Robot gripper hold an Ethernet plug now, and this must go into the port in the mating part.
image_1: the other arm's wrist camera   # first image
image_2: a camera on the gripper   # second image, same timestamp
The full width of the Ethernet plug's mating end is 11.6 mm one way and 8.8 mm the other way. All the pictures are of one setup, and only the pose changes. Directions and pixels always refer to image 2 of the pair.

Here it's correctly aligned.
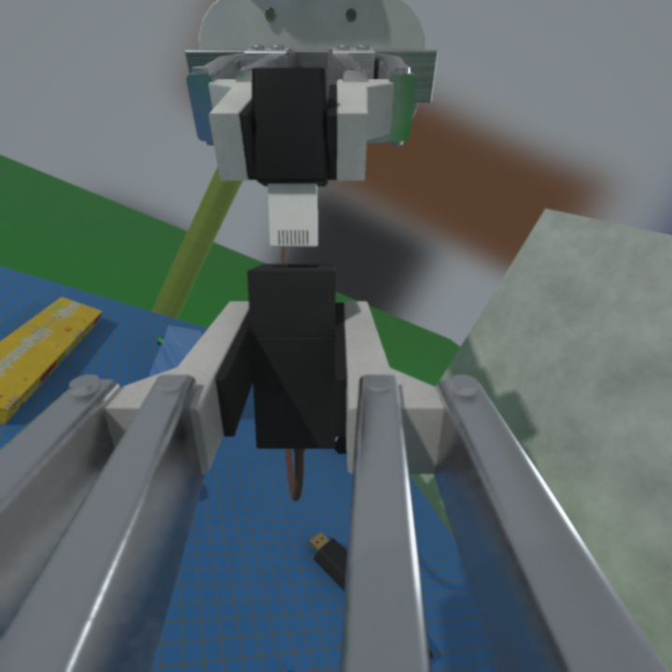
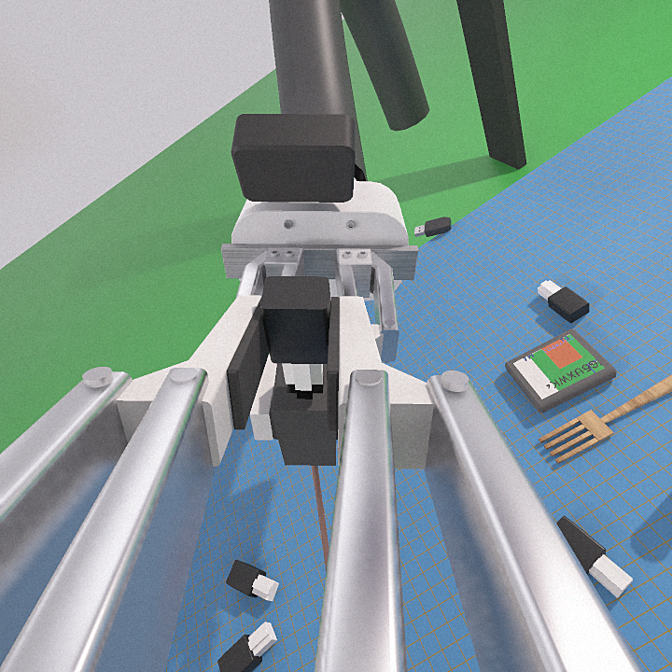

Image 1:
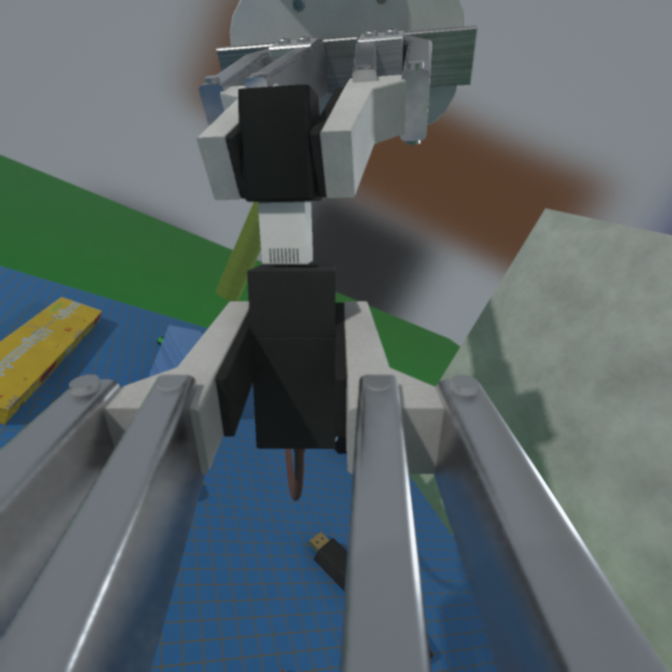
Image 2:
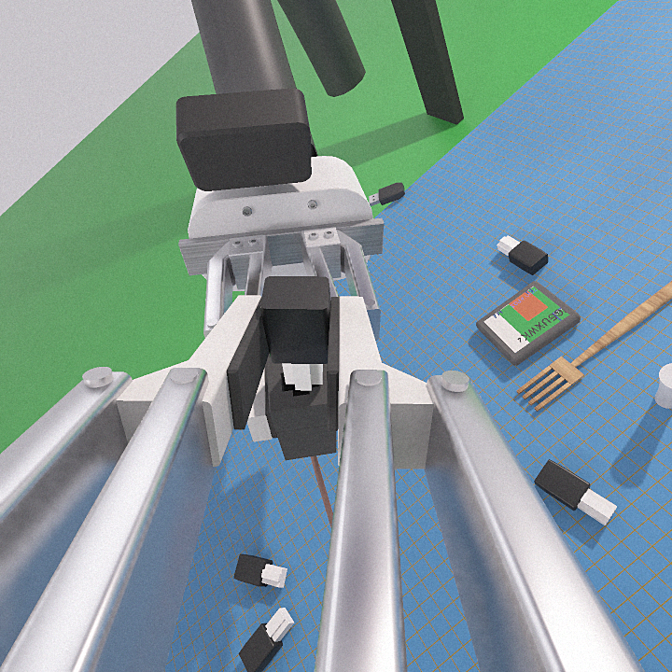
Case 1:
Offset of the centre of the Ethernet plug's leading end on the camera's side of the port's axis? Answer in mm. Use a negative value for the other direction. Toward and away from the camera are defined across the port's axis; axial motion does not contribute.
-1
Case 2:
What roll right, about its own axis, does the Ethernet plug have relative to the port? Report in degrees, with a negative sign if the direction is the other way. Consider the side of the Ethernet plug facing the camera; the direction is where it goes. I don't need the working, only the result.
-9
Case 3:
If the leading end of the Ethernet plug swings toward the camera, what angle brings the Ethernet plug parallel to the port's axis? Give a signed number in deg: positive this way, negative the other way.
-4
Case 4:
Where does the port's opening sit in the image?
[299, 379]
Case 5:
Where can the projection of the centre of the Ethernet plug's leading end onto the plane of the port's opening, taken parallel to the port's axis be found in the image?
[304, 377]

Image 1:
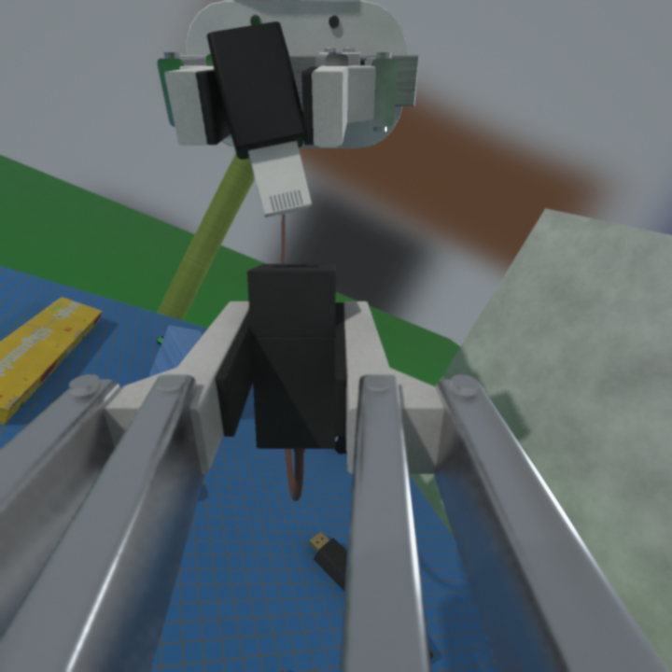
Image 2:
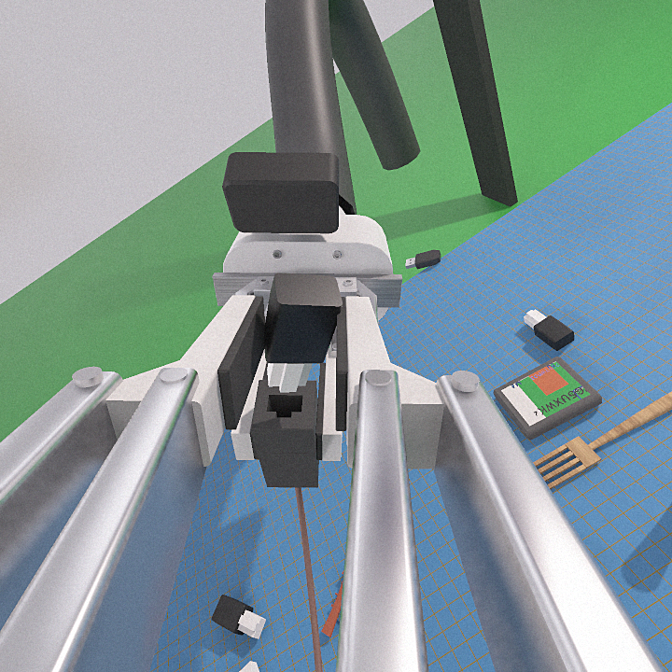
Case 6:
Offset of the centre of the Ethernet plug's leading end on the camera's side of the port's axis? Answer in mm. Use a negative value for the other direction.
0
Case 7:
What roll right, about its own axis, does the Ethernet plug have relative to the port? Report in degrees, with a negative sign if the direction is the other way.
11
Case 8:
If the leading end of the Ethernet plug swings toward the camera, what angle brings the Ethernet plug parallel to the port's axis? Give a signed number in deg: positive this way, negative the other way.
4
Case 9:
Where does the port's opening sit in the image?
[285, 403]
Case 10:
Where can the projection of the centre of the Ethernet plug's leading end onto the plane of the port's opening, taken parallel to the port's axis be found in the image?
[289, 402]

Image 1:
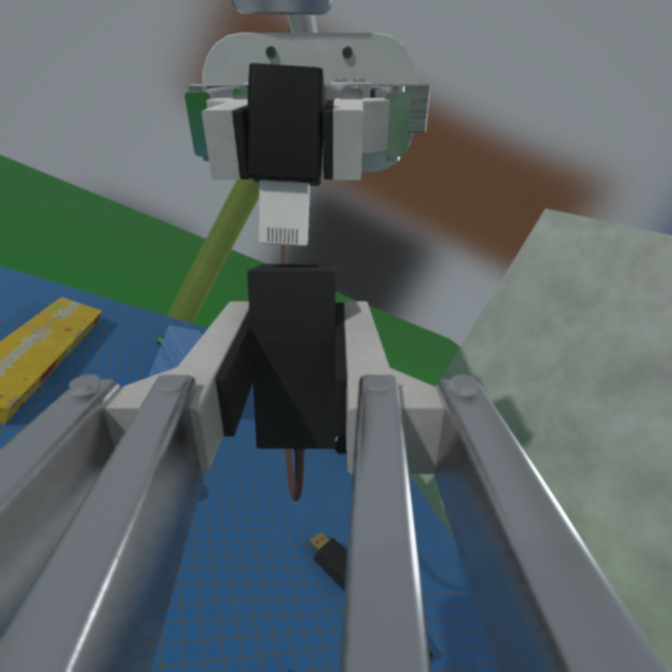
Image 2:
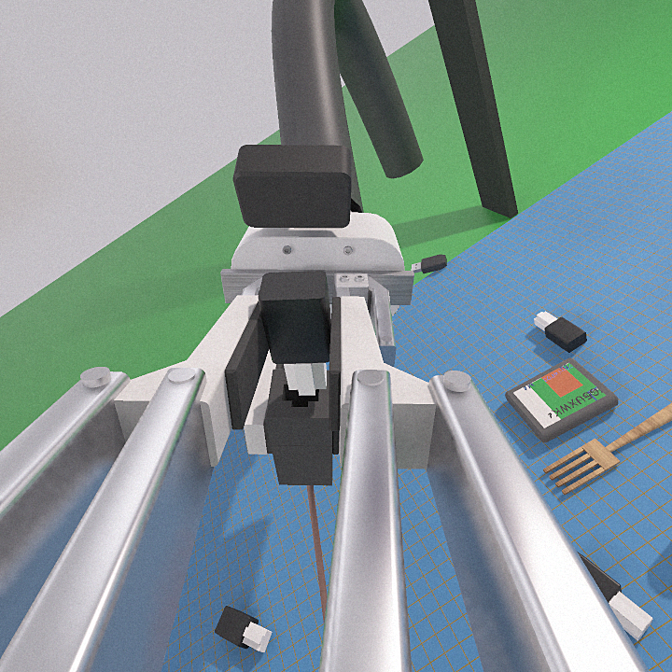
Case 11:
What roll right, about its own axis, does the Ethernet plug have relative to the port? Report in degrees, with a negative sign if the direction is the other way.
0
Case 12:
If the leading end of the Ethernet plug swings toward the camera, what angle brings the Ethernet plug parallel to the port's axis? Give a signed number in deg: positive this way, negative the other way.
-1
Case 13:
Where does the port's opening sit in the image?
[300, 392]
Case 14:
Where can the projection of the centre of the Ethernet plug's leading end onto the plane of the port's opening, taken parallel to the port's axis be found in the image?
[309, 392]
